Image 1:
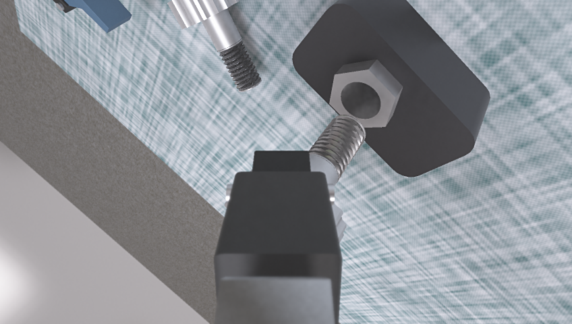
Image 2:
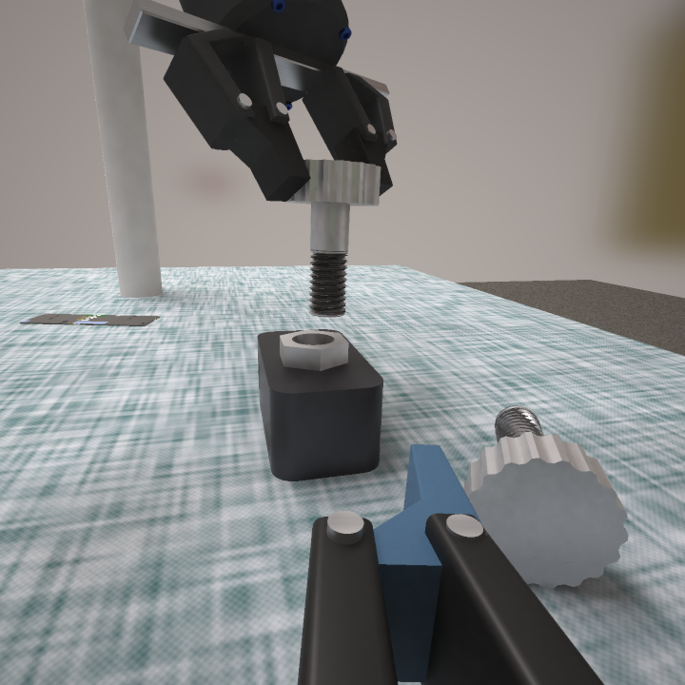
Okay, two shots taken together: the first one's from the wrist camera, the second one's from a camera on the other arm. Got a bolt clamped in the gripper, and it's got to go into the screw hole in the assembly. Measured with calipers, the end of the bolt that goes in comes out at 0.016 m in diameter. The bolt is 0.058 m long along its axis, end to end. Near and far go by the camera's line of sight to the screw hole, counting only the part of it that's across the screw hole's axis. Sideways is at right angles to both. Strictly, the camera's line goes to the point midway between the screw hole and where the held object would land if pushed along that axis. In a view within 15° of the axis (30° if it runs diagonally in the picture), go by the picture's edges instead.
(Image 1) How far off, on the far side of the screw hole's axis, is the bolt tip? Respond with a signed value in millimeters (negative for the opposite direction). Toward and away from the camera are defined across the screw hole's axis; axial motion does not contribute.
7.8
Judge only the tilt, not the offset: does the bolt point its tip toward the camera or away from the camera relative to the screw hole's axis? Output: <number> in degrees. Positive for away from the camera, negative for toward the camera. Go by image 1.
-1
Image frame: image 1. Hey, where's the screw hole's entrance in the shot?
(360, 101)
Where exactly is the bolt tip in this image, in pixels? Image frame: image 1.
(348, 129)
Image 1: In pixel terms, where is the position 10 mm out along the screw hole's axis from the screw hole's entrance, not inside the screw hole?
(350, 114)
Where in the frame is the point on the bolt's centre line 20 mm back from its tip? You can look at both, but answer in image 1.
(326, 160)
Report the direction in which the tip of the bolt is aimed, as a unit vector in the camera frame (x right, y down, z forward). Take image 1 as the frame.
[0.52, -0.64, 0.57]
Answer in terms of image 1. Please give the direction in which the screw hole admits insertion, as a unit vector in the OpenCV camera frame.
[0.52, -0.62, 0.59]
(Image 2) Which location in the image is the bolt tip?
(327, 313)
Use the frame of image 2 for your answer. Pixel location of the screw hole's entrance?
(313, 338)
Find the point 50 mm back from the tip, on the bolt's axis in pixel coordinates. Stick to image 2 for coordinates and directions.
(331, 188)
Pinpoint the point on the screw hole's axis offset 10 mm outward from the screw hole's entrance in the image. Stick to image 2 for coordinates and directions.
(313, 315)
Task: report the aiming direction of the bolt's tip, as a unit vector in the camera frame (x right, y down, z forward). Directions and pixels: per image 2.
[-0.04, 0.96, 0.27]
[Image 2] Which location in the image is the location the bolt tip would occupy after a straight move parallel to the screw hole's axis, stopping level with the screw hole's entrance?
(327, 335)
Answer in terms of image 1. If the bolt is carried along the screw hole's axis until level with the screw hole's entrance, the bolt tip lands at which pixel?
(357, 117)
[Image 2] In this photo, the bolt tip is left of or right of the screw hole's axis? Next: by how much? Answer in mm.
Right, 5.8 mm
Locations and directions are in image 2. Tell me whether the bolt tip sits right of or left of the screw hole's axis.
Right
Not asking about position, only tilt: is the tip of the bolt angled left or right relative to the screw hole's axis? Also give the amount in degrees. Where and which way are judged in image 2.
Left, 1°
